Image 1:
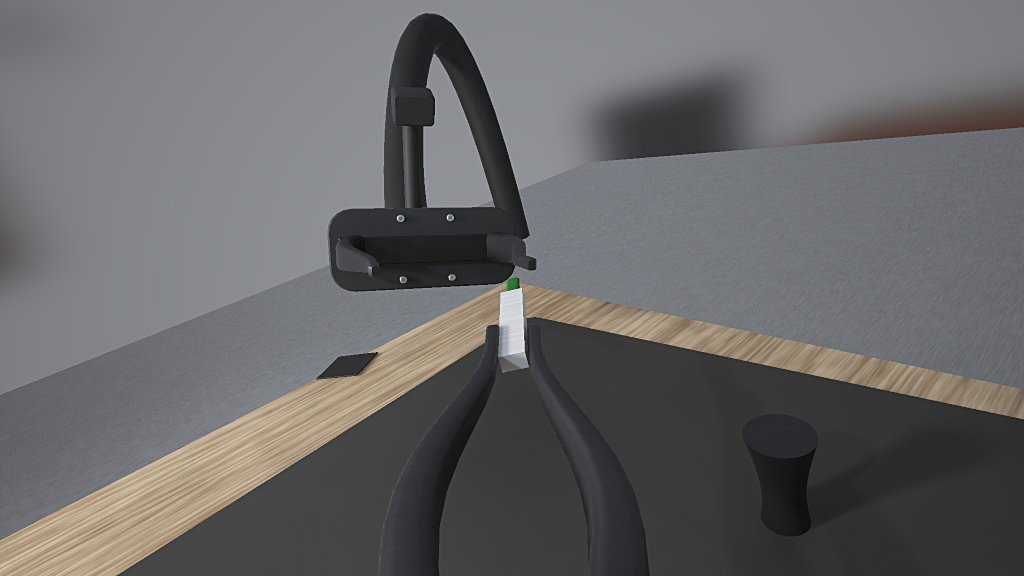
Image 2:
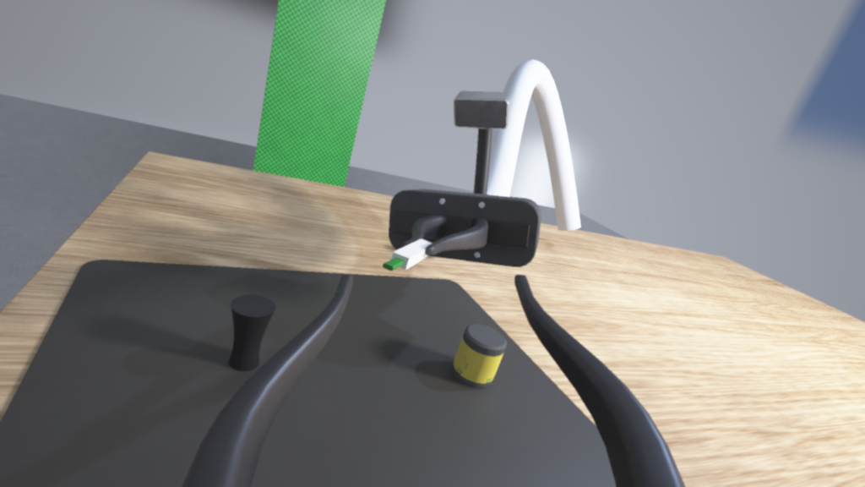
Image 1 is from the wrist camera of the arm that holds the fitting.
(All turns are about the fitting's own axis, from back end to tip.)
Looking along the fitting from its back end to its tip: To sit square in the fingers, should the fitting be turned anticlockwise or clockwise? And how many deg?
14.0° clockwise
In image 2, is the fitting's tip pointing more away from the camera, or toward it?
toward
